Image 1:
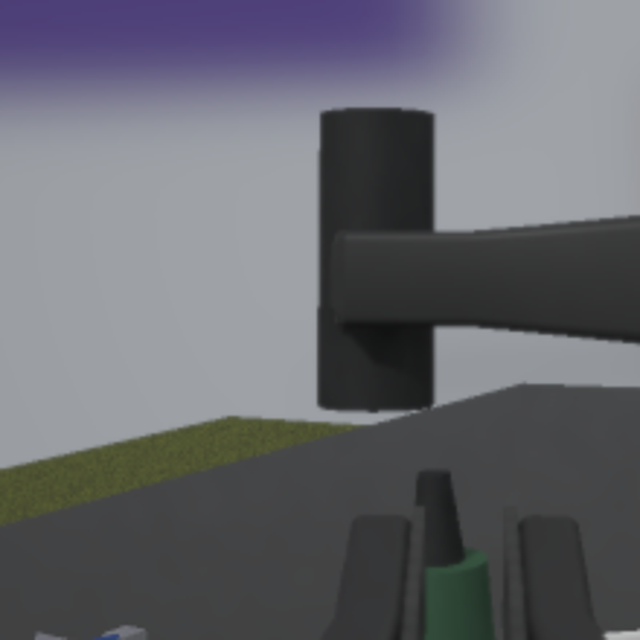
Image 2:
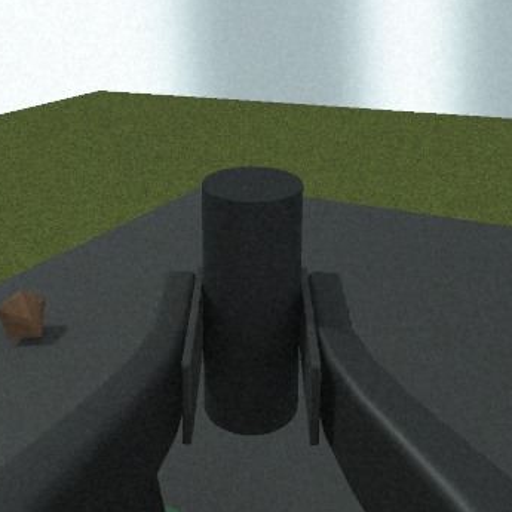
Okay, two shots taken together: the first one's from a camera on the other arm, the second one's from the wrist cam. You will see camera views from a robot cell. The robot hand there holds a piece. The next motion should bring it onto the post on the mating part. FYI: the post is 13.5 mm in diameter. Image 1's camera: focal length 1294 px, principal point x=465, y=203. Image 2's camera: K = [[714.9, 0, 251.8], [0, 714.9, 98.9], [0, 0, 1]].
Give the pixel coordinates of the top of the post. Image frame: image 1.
x=433, y=472
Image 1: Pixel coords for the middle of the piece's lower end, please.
x=375, y=406
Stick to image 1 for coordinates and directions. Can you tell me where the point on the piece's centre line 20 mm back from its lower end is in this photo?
x=376, y=259
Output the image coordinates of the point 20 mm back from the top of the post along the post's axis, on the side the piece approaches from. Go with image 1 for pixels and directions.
x=425, y=309
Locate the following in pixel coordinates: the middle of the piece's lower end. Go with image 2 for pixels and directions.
x=251, y=404
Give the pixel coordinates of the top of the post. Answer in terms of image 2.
x=143, y=474
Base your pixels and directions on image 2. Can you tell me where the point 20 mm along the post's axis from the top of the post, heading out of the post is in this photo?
x=133, y=360
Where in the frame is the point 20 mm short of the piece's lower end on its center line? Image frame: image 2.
x=251, y=298
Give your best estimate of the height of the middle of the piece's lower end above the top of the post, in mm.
5.8
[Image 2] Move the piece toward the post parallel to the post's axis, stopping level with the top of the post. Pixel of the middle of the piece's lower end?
x=252, y=434
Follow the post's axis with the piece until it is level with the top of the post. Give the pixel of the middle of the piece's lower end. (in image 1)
x=377, y=448
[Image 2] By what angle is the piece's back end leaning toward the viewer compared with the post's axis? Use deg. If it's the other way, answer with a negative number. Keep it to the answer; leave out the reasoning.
3
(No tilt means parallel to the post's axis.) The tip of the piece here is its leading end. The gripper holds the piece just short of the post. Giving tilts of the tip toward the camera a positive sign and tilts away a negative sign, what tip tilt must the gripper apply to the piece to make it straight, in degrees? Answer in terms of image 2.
+3°
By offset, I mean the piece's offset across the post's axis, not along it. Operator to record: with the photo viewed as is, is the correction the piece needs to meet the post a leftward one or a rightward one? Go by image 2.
Leftward
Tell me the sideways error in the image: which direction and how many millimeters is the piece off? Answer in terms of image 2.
Right, 18.4 mm
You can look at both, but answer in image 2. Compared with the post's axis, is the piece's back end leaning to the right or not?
yes
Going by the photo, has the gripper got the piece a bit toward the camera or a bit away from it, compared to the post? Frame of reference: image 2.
A bit away from the camera, 6.4 mm.
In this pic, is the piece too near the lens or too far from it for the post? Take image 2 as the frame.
Too far
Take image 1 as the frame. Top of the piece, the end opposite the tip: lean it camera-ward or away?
Camera-ward
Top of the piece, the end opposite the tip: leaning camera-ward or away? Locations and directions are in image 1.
Away
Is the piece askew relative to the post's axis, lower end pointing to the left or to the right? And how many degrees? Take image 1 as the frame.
3° left
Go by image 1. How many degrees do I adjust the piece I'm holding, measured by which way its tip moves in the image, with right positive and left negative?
3°
